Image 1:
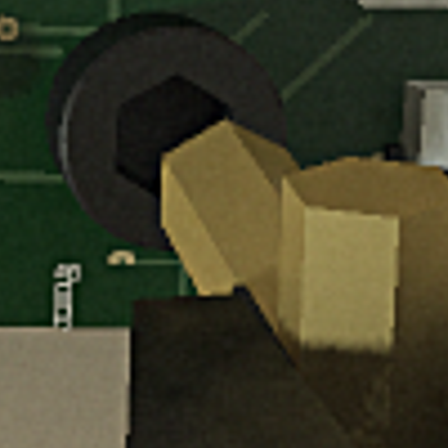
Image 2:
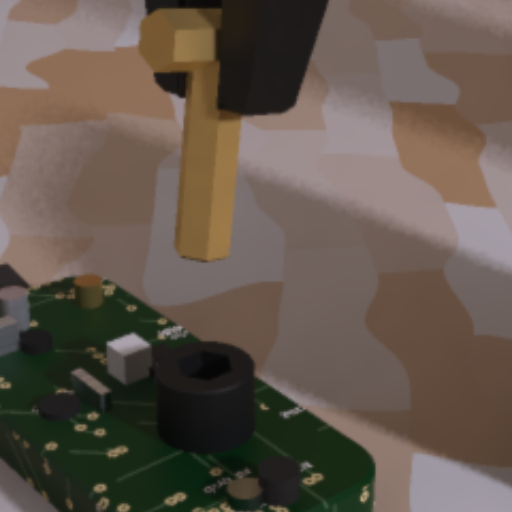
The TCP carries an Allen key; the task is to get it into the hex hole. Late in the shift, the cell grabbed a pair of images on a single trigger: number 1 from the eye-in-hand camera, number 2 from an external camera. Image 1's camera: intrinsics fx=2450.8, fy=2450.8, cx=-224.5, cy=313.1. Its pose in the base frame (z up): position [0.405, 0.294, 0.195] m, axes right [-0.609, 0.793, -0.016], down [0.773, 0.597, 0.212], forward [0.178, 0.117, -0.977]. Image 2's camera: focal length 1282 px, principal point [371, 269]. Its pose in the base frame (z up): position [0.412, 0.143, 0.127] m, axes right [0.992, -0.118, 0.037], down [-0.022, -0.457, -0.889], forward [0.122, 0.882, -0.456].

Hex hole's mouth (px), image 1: [174, 140]
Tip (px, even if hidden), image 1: [221, 184]
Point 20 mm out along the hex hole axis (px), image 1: [216, 182]
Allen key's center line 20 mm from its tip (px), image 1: [294, 297]
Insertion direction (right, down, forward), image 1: [0.02, -0.21, 0.98]
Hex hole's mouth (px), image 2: [204, 365]
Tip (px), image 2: [201, 254]
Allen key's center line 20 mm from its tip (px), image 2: [211, 134]
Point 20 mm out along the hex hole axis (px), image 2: [202, 260]
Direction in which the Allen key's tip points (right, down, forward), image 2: [-0.12, 0.95, 0.30]
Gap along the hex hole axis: 21.1 mm
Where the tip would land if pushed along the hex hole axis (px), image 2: [204, 365]
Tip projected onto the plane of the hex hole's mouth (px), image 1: [176, 139]

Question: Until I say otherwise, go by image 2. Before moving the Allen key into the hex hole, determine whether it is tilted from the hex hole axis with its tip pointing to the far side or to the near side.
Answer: Near side

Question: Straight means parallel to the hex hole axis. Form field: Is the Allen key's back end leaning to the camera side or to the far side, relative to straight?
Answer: The back end leans 9° to the far side.

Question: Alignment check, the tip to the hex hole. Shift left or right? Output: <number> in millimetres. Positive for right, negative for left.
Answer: +0.1

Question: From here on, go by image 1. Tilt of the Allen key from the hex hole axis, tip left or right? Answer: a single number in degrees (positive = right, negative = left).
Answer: -4

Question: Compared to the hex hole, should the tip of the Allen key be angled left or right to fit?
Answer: Right.
